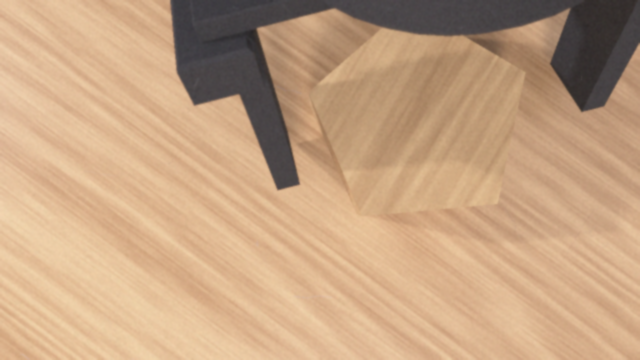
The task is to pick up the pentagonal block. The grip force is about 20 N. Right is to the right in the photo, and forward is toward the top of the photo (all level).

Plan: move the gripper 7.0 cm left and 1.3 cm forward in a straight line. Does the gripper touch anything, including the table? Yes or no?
Yes
